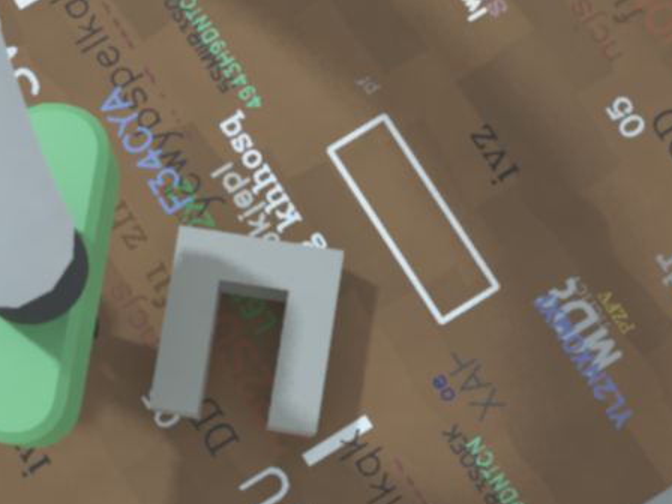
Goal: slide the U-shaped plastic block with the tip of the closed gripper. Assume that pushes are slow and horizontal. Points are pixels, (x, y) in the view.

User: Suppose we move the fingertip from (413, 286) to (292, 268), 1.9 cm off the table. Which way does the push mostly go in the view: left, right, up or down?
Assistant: left

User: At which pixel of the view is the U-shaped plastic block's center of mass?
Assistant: (248, 322)

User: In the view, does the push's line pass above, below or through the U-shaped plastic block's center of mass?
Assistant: Above it

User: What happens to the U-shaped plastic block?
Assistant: It slides, and turns counterclockwise by about 15° (seen from above).
